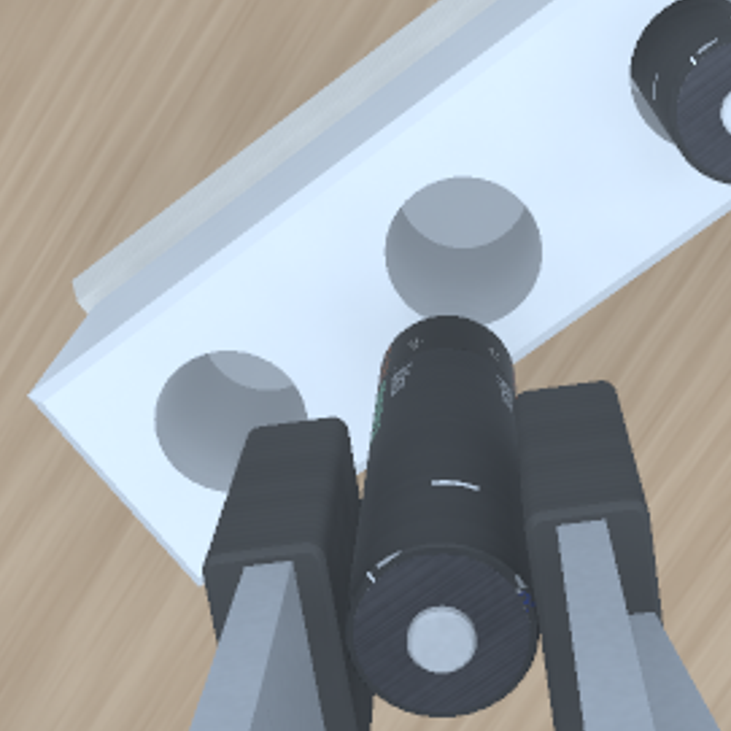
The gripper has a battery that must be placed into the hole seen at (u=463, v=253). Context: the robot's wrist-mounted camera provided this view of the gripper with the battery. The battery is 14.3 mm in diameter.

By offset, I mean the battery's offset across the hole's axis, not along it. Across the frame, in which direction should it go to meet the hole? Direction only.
right
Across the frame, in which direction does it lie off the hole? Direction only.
left
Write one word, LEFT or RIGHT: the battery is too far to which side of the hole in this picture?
LEFT
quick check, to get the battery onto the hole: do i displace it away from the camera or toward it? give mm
toward the camera, 12.1 mm
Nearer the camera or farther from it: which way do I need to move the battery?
Nearer the camera.
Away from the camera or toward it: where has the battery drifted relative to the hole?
Away from it
